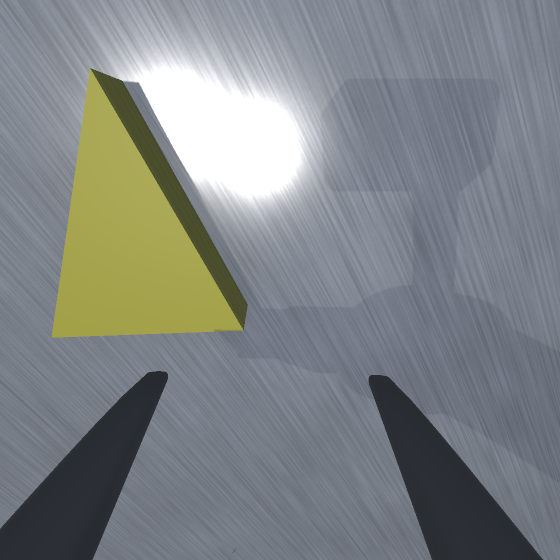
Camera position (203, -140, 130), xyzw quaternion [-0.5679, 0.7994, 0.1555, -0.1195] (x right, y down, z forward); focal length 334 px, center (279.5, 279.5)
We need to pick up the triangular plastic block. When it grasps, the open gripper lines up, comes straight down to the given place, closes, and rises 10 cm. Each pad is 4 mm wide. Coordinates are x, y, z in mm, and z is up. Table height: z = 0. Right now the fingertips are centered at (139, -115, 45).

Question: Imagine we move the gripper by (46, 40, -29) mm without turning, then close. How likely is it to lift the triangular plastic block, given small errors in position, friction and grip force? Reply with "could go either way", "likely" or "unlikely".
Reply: could go either way

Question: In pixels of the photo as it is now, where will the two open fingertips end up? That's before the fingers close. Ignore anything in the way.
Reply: (33, 254) and (211, 258)

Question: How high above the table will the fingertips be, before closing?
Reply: 15 mm

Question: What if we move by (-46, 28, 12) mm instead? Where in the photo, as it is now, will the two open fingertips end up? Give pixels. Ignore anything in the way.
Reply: (142, 526) and (328, 527)

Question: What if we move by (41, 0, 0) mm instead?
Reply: (99, 258) and (334, 264)

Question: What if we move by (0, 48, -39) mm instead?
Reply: (94, 348) and (238, 350)

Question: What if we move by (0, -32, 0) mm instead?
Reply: (264, 346) and (470, 350)

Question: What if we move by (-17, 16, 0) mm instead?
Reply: (148, 428) and (334, 431)

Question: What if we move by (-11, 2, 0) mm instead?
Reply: (178, 403) and (370, 406)
